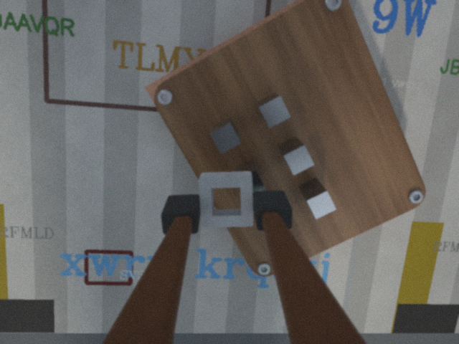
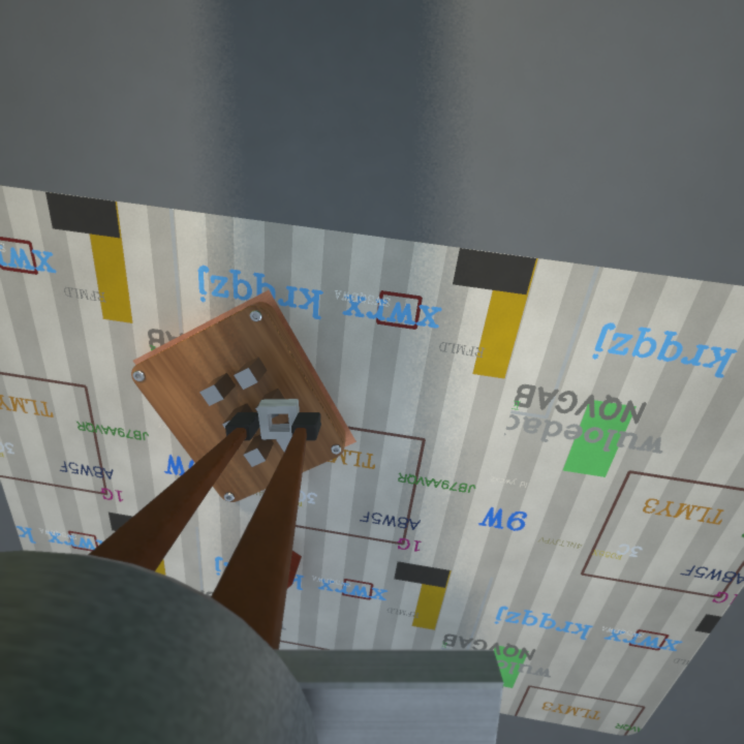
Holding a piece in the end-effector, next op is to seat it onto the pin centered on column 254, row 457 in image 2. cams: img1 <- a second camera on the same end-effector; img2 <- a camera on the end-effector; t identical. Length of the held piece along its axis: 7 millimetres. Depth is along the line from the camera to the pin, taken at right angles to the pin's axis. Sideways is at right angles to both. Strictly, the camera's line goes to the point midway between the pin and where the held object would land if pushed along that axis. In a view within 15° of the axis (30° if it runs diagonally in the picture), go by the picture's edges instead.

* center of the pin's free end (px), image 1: (274, 112)
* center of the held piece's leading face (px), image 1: (227, 196)
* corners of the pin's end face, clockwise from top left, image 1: (258, 107), (280, 95), (290, 117), (269, 128)
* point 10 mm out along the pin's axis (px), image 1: (278, 115)
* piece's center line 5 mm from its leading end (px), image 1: (226, 200)
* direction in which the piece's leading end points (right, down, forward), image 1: [0.04, -0.20, 0.98]
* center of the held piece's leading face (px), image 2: (281, 415)
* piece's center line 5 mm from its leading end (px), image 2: (279, 420)
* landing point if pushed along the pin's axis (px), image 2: (284, 408)
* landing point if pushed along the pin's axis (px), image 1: (227, 189)
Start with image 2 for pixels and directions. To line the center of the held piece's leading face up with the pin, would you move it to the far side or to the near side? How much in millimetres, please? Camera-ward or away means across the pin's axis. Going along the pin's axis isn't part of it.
far side, 32 mm
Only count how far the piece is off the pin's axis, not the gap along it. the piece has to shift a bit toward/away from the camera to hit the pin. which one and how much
away, 32 mm
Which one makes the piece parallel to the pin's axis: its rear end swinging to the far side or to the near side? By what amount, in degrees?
near side, 3°
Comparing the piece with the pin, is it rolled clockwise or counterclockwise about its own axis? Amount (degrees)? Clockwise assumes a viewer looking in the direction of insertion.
clockwise, 26°
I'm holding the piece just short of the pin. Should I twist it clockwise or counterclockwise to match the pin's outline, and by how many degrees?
Counterclockwise, 26 degrees.
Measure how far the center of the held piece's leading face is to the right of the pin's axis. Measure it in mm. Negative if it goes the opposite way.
+2
